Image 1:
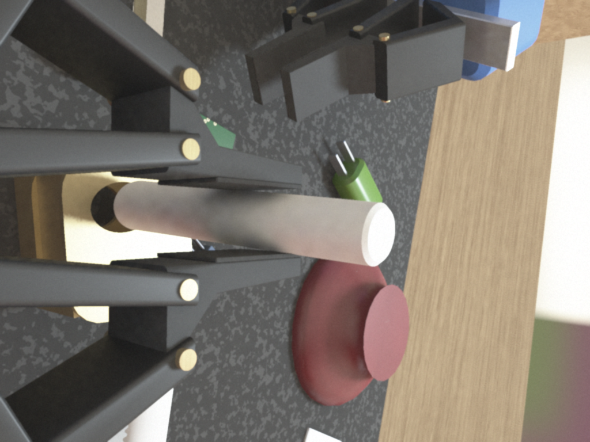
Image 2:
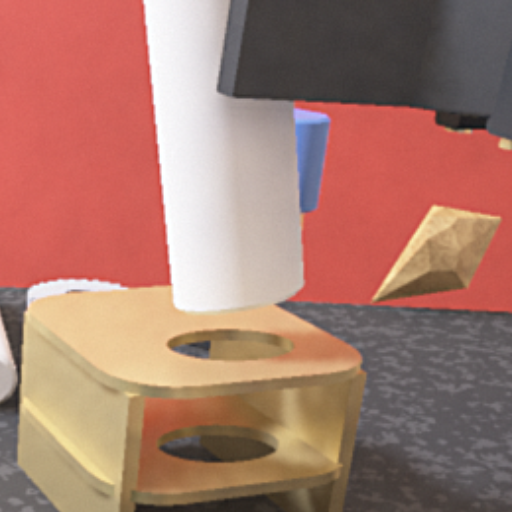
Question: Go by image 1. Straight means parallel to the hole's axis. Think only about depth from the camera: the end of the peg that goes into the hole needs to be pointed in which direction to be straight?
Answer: Away from the camera

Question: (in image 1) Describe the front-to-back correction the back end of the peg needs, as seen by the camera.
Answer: Leaning toward the camera

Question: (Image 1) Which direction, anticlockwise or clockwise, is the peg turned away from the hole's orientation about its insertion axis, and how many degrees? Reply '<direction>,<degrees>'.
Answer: clockwise,6.0

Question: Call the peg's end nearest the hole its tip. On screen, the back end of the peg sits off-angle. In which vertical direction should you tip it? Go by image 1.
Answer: Up

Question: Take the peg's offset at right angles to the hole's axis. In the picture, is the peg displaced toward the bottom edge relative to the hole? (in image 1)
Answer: No

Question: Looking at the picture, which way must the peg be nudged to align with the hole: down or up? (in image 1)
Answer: Down
